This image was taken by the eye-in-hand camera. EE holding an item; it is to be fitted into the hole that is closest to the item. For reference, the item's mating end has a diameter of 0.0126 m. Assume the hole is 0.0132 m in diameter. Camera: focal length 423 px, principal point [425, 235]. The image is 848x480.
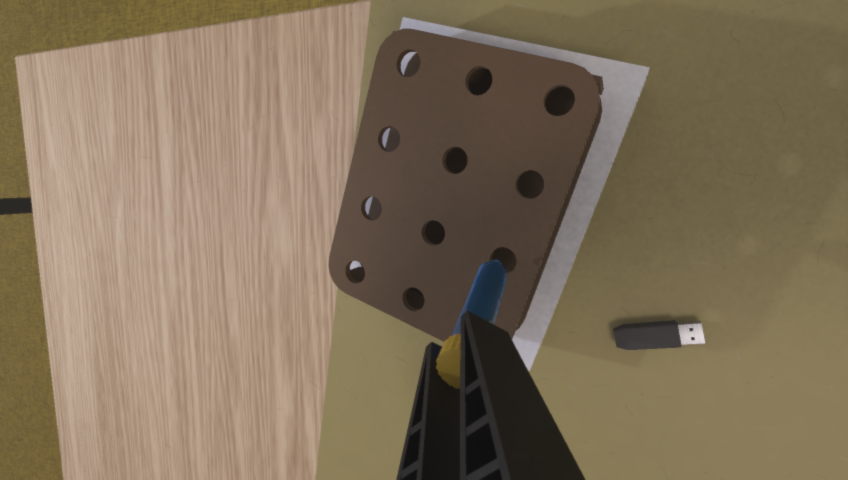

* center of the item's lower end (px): [496, 262]
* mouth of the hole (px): [502, 260]
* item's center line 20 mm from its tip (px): [489, 283]
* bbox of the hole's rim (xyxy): [489, 247, 516, 274]
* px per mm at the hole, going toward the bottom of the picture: 2.0
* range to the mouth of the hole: 20.7 cm
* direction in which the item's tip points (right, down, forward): [0.29, -0.39, 0.88]
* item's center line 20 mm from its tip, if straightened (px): [484, 271]
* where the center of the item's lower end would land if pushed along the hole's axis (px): [501, 258]
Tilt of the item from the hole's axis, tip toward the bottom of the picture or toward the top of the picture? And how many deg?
15° up
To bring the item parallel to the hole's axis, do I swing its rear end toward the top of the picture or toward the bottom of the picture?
up
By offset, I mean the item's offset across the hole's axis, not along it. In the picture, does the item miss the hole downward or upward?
It misses upward in the picture.
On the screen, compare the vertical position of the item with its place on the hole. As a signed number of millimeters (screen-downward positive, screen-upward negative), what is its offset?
-0.9 mm
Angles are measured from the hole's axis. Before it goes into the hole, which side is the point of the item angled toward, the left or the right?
It's angled toward the left.
